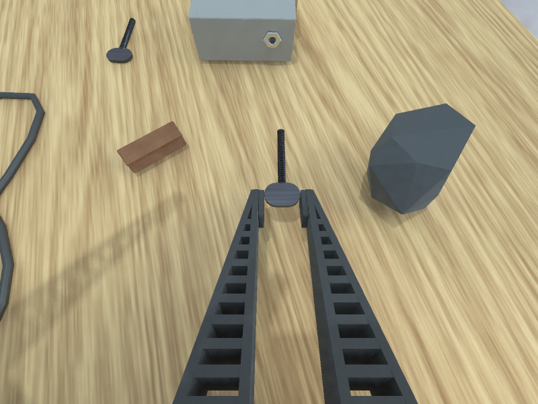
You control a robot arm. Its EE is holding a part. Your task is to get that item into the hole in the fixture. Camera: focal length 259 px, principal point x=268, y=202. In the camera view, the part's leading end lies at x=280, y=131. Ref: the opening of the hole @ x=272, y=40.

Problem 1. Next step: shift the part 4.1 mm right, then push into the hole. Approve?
Not yet. That move goes the wrong way. Move the part 4.1 mm left. Then guide it straight in.
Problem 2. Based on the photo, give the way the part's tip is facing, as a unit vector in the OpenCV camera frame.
[0.00, -0.93, 0.37]
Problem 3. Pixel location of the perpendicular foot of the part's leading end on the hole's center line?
x=273, y=130
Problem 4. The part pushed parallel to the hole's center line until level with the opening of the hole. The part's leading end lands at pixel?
x=278, y=40
